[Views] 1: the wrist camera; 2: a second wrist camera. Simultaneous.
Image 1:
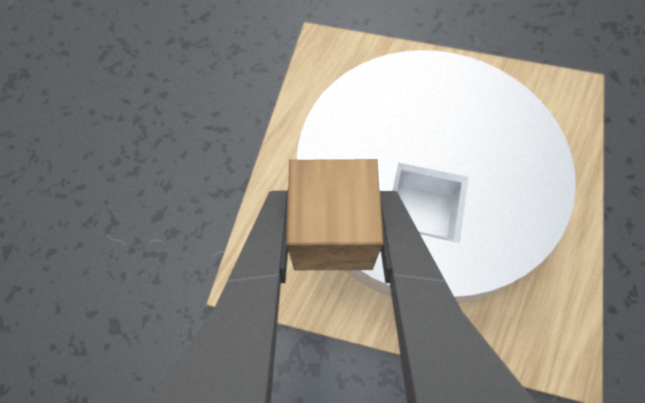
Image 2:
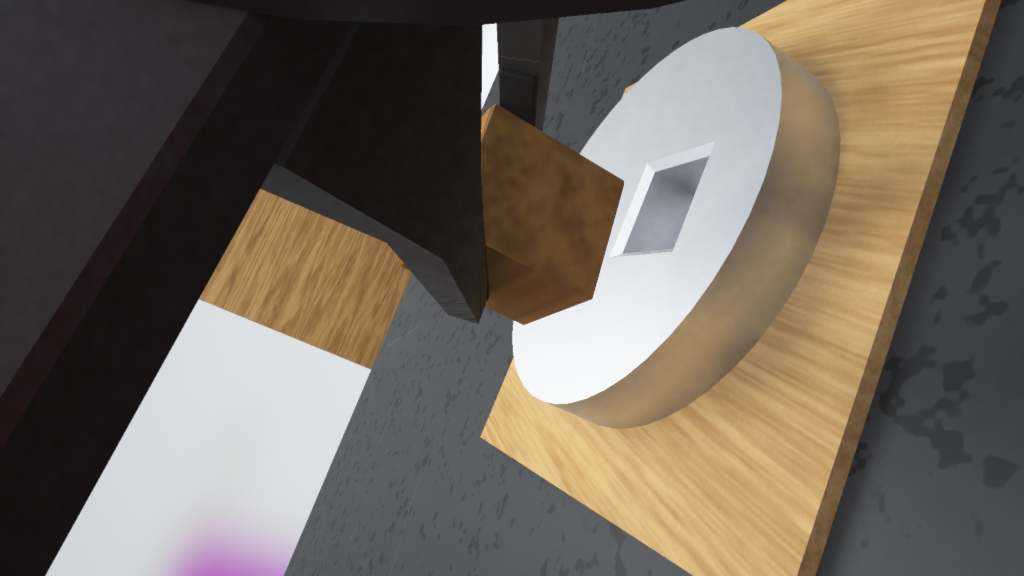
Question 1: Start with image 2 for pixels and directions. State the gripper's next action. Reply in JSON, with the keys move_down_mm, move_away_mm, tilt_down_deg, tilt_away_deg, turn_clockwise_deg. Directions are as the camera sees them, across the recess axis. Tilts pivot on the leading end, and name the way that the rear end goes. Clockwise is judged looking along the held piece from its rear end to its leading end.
{"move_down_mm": -18.1, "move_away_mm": 38.3, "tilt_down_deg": 0, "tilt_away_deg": 0, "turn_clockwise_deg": 14}

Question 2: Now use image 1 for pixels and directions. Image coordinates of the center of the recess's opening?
[427, 201]

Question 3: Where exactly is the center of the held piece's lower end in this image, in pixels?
[332, 233]

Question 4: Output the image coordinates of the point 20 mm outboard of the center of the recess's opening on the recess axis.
[439, 178]

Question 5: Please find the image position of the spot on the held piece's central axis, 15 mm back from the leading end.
[333, 215]

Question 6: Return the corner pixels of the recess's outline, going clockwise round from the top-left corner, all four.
[402, 167], [463, 180], [455, 237], [390, 222]

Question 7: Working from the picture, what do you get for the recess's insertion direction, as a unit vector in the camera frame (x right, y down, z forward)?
[0.02, 0.39, 0.92]

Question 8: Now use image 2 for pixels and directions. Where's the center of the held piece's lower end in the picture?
[573, 257]

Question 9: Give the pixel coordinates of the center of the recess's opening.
[658, 203]

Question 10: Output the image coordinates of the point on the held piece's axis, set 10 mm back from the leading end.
[526, 232]

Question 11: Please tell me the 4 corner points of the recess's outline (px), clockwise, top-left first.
[648, 168], [706, 150], [670, 244], [616, 250]

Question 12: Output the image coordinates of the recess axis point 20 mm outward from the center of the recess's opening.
[592, 163]

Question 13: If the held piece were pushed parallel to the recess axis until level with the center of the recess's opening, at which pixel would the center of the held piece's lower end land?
[693, 320]

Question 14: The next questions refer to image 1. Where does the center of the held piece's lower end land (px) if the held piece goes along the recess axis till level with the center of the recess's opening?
[332, 258]
